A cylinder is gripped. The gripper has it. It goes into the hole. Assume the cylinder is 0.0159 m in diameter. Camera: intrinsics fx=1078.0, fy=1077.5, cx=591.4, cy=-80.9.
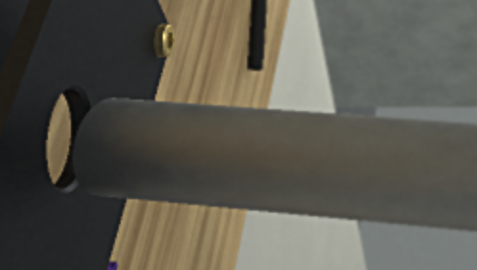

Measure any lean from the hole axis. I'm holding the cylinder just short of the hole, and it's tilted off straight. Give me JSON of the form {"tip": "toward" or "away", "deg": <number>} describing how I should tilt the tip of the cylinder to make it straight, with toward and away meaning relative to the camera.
{"tip": "toward", "deg": 17}
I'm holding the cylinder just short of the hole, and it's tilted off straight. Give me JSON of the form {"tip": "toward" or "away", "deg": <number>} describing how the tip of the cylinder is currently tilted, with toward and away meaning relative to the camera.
{"tip": "away", "deg": 17}
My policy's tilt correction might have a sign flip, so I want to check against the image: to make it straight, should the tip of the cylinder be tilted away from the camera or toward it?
The tip should be tilted toward the camera.
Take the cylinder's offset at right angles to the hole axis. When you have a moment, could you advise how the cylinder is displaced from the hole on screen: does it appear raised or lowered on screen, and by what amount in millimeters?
Lowered, 1.3 mm
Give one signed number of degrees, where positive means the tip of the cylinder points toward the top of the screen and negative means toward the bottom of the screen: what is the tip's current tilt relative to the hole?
4
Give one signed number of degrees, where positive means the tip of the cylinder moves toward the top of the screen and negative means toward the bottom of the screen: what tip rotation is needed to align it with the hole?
-4
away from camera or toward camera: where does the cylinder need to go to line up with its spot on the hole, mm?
toward camera, 1.5 mm
